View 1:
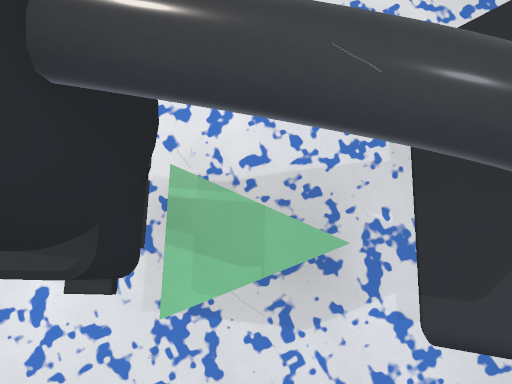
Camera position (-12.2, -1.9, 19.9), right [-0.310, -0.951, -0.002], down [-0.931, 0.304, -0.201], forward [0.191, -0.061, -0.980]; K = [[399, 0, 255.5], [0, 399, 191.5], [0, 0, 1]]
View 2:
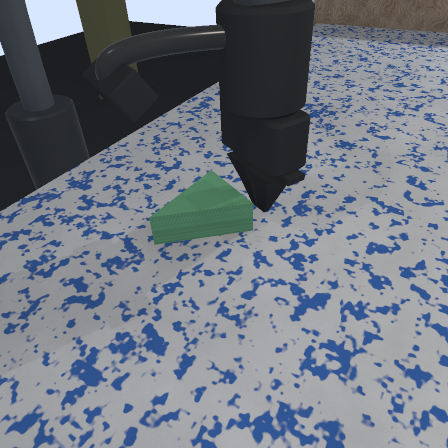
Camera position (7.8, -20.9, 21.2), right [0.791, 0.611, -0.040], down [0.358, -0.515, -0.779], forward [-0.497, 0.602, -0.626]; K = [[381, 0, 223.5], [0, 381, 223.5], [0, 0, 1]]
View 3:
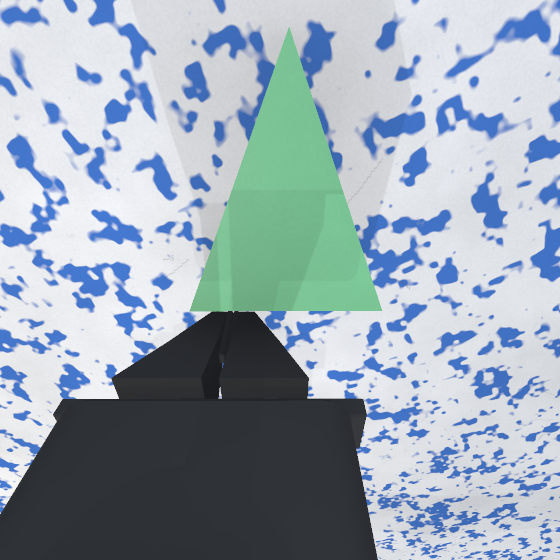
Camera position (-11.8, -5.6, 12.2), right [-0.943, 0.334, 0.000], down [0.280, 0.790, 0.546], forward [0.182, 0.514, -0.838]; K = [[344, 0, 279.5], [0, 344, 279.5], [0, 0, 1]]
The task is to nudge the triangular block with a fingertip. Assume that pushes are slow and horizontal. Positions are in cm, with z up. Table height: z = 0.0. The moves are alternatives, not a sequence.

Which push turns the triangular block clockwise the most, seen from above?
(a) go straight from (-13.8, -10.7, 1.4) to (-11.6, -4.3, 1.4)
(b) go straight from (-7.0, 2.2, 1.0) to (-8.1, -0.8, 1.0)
(b)
